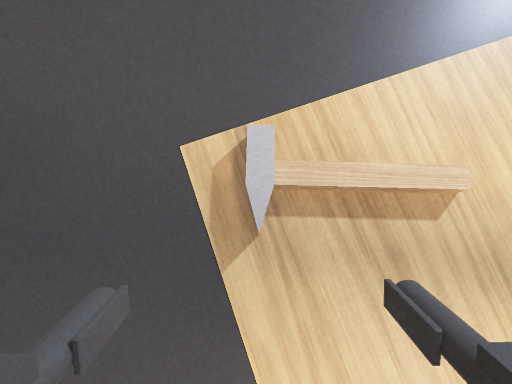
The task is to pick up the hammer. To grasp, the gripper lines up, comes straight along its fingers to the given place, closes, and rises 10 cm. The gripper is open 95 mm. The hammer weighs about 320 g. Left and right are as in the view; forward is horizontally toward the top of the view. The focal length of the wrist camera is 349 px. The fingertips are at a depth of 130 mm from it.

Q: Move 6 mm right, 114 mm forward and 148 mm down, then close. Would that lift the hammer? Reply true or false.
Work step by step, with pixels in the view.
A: Open fingertips: (207, 145) and (318, 143)
Their height above the table: 11 mm
Way in: clear.
The fingers overlap it by 15 mm from their tips.
Width at the pads: 23 mm
Once gripped, the pads press on it head-on.
Weight: about 320 g
Center of mass: (271, 171)
The pads can hold that.
Answer: true

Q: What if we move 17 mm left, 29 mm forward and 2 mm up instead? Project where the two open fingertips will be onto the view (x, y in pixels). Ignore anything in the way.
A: (90, 219) and (336, 214)

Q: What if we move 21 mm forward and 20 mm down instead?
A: (148, 245) and (363, 240)

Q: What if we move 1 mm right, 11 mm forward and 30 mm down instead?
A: (156, 267) and (361, 263)

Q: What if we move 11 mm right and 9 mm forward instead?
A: (159, 273) and (410, 267)

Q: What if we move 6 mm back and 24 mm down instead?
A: (147, 307) and (364, 301)

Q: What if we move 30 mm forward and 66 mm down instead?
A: (173, 233) and (338, 230)

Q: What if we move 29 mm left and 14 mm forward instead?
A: (55, 260) and (304, 254)

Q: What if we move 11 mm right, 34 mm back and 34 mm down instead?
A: (175, 370) and (387, 365)
